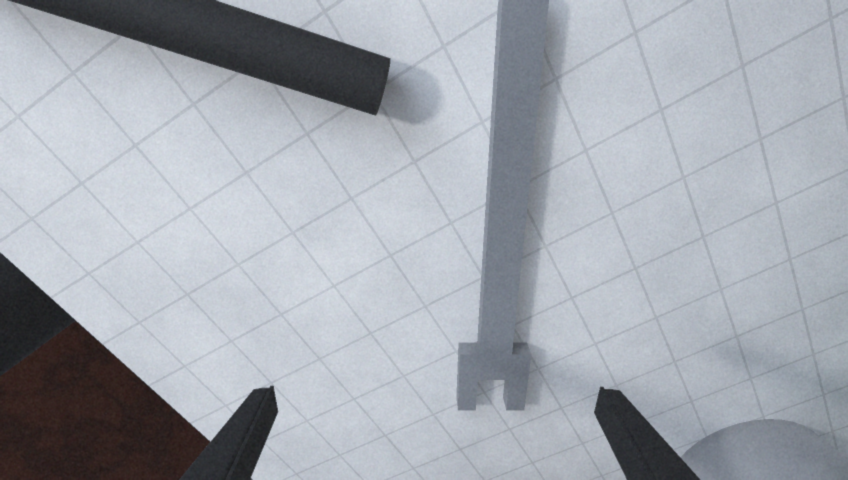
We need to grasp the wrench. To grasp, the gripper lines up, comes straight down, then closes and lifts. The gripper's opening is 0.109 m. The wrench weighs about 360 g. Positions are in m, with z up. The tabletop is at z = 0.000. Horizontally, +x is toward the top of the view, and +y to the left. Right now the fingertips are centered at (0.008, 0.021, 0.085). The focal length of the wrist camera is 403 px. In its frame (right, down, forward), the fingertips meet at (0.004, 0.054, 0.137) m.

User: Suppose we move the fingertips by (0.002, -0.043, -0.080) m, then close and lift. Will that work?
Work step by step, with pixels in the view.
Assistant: Open fingertips: (409, 278) and (618, 279)
Their height above the table: 0.005 m
Way in: clear.
The fingers overlap it by 0.005 m from their tips.
Width at the pads: 0.017 m
Once gripped, the pads press on it head-on.
Weight: about 360 g
Center of mass: (501, 258), 0.012 m horizontally from the middle of where it's gripped
The pads can hold that.
Answer: Yes.
